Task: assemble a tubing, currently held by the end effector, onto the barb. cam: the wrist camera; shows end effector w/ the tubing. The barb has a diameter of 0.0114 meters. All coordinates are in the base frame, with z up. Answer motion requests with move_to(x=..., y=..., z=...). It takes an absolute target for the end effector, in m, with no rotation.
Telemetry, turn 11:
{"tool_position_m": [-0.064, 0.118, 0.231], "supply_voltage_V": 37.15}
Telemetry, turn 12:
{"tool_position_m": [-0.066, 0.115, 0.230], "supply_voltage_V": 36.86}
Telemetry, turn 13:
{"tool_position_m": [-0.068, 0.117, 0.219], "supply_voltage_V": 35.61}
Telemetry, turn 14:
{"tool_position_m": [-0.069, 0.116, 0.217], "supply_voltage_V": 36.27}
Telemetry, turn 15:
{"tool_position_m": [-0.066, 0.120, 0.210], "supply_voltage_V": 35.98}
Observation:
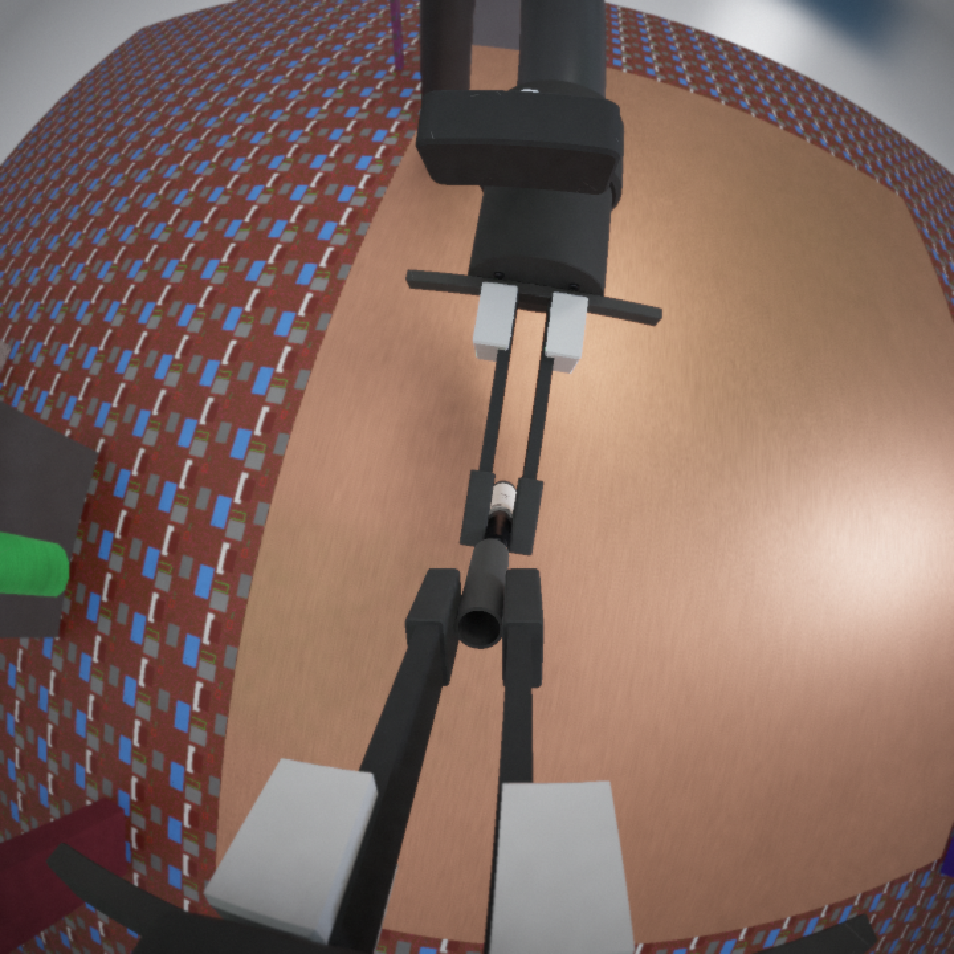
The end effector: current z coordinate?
0.210 m
